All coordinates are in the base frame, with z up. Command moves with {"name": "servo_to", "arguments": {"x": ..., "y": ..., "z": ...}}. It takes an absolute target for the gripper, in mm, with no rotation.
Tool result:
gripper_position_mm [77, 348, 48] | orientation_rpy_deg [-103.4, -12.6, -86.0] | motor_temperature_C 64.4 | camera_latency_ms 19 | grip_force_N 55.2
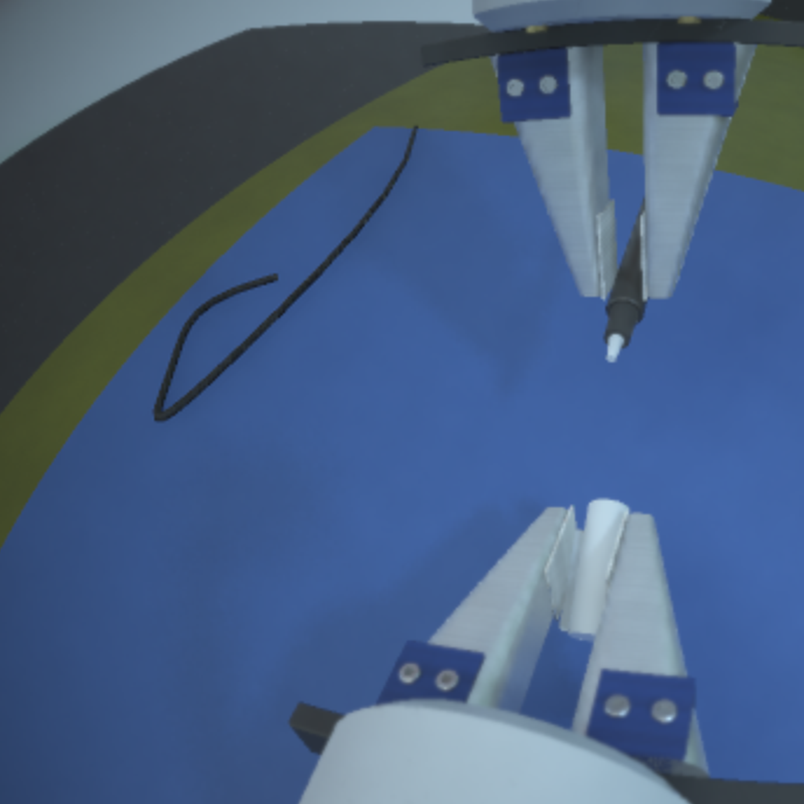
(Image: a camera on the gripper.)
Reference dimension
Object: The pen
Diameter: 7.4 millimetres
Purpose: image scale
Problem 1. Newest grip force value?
55.2 N
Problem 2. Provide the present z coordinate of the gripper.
48 mm
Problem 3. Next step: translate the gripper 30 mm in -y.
{"name": "servo_to", "arguments": {"x": 77, "y": 318, "z": 48}}
